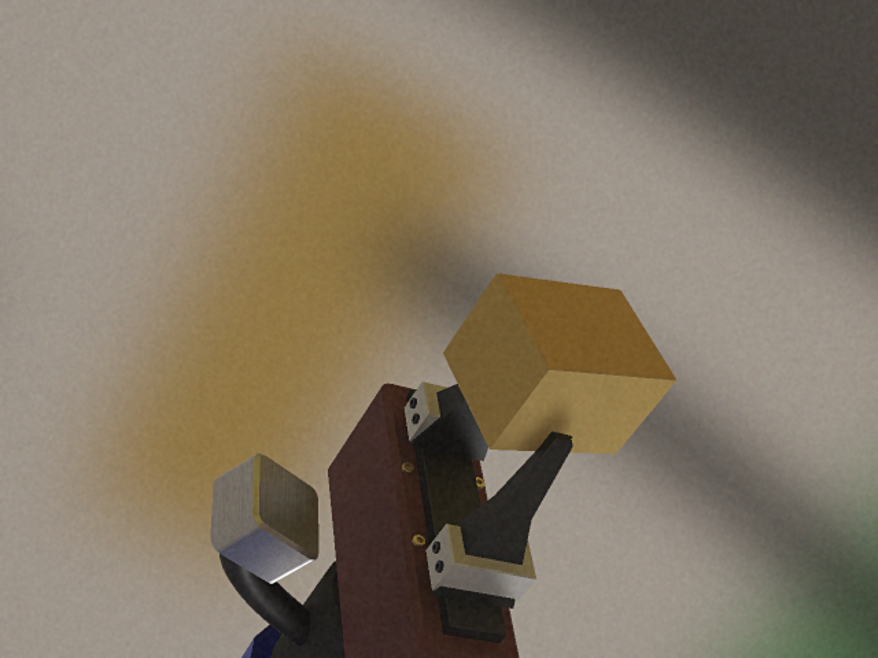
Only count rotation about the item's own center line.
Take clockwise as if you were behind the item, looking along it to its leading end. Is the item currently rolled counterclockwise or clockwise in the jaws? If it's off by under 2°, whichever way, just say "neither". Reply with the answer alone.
Clockwise
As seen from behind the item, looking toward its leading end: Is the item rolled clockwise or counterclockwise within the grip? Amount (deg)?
13° clockwise
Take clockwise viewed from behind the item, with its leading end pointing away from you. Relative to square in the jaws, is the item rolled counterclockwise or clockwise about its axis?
Clockwise
